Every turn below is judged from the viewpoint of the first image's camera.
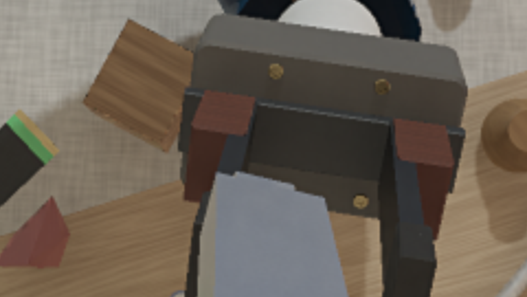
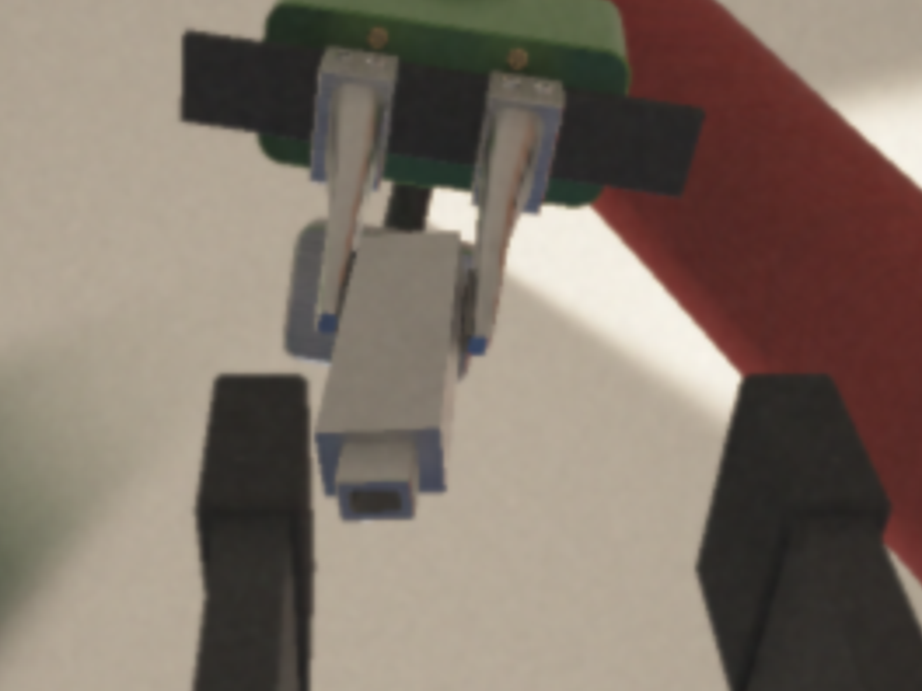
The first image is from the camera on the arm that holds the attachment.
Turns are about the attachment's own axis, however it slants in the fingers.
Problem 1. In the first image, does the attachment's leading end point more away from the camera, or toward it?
Away
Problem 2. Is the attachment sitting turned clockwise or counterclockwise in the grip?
Clockwise
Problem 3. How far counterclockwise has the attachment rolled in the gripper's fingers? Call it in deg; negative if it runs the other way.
-13
